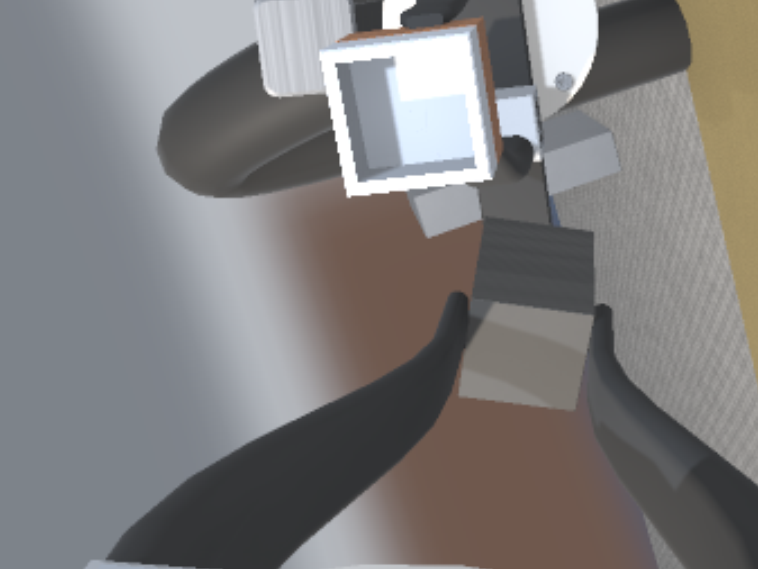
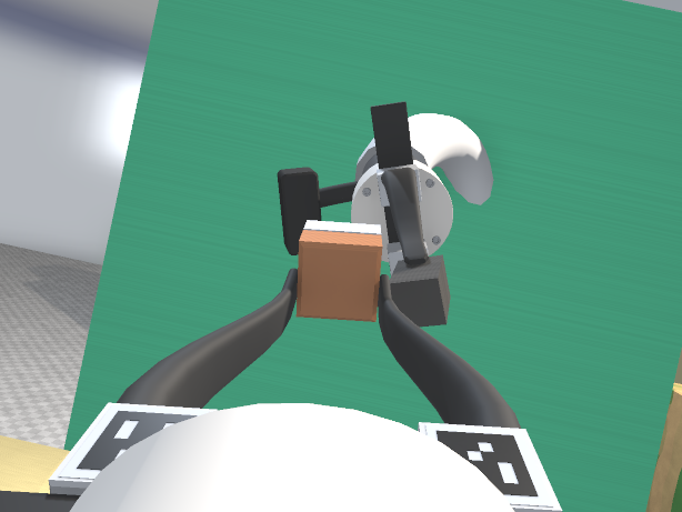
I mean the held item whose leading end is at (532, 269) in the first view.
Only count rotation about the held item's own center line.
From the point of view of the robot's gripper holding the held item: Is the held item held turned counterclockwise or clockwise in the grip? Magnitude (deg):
Clockwise, 4°

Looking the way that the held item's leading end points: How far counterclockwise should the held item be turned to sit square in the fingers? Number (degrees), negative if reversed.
+4

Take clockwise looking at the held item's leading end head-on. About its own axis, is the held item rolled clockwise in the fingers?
No
